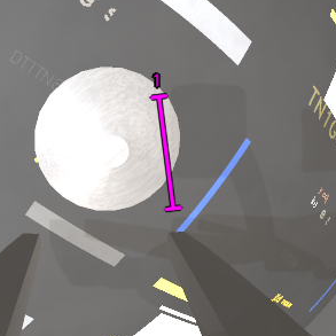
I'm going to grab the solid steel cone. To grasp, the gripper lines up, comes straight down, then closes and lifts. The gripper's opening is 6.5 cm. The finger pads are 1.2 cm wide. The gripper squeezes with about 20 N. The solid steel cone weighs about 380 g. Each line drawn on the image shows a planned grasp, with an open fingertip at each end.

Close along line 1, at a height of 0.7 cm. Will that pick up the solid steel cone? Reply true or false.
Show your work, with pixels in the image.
Open fingertips: (159, 96) and (173, 208)
Way in: clear.
The fingers overlap it by 0.4 cm from their tips.
They meet a corner or a slope.
That's too steep for friction to hold.
Answer: false
